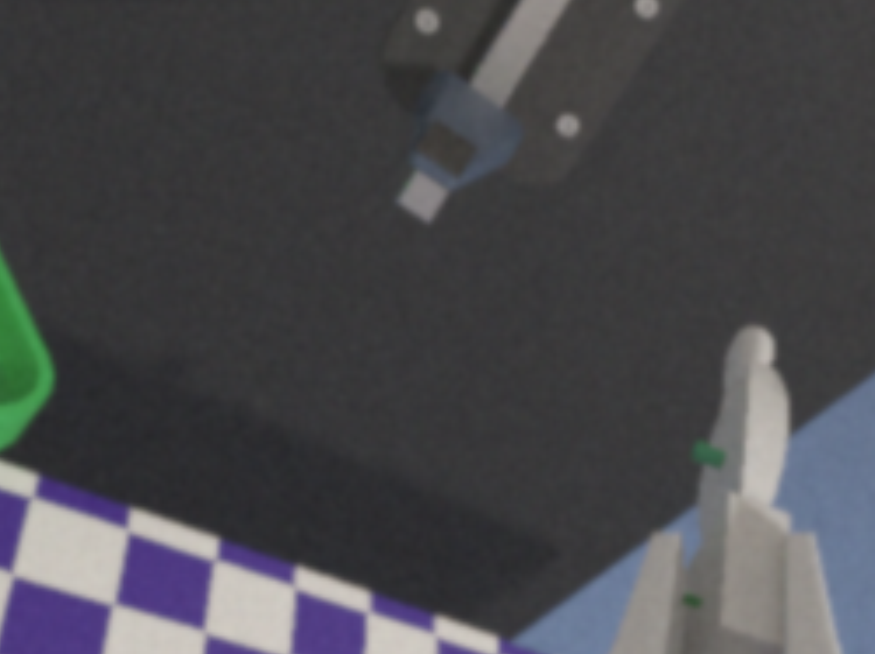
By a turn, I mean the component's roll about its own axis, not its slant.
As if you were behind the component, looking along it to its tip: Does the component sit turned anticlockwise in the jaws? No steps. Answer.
No

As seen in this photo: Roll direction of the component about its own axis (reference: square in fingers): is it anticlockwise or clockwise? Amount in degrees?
26° clockwise

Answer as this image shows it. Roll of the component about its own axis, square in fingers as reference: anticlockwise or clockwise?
Clockwise

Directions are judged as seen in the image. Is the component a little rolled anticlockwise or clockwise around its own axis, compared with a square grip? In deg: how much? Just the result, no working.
26° clockwise
